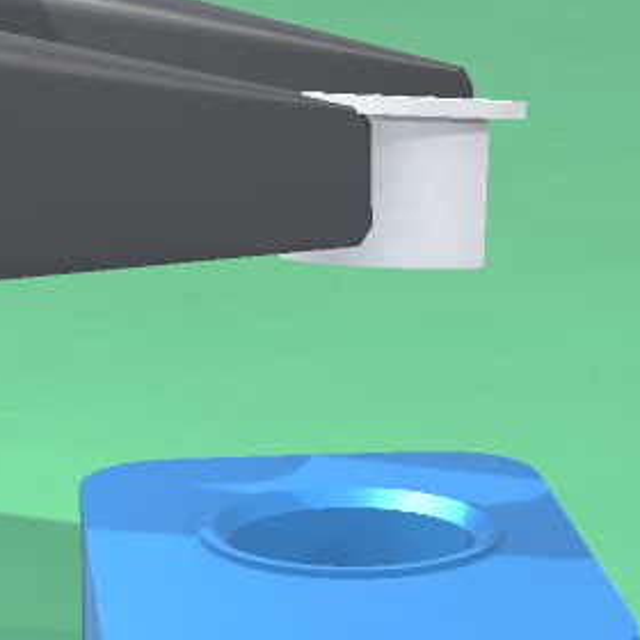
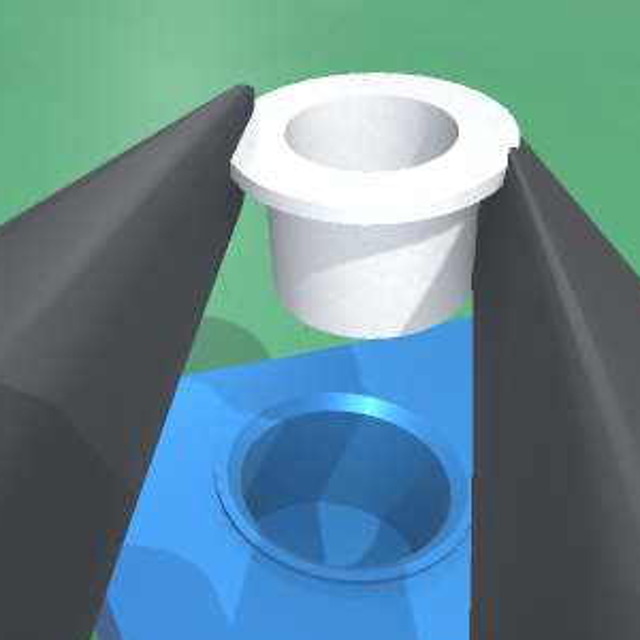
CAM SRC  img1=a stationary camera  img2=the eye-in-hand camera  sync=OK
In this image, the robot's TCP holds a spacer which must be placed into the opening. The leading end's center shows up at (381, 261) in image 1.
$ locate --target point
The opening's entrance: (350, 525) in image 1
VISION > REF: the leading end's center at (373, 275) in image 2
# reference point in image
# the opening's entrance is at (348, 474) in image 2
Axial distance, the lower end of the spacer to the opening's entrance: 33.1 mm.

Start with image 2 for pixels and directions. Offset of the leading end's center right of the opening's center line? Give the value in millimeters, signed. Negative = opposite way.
-1.9
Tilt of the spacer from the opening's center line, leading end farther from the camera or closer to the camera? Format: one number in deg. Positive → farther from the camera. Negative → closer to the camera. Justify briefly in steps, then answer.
If it were straight, the spacer would be seen about 55° from end-on
It's seen about 54° from end-on
Its upper end leans 55 - 54 = 1° closer to the camera, so its leading end points farther from the camera
Final answer: +1
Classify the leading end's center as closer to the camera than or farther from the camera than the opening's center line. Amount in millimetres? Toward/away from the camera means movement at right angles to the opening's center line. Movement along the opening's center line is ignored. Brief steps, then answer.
Image 2: leading end at (373, 275), opening at (348, 474)
Image 1: leading end at (381, 261), opening at (350, 525)
Let g be the gap along the axis, d the offset away from image 2's camera, and s the offset to the right in image 2
s ≈ -1.9 mm
In image 2 it looks 24.6 mm out along the axis: 0.66 g + 0.75 d + 0.01 s = 24.6
In image 1 it looks 31.8 mm out along the axis: 0.96 g - 0.13 d - 0.25 s = 31.8
Solving: g = 33.1 mm, d = 3.7 mm
Final answer: 3.7 mm farther
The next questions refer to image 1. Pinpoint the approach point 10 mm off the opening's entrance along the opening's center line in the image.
(349, 446)
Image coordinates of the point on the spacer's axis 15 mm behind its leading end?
(386, 137)
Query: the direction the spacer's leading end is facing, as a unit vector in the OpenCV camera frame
[-0.04, 1.00, 0.01]
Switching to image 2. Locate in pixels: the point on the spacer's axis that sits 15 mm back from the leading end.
(372, 168)
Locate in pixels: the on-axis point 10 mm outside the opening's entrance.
(358, 427)
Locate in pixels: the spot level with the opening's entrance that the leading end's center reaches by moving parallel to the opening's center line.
(339, 454)
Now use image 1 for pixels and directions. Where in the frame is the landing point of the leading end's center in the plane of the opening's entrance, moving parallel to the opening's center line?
(384, 525)
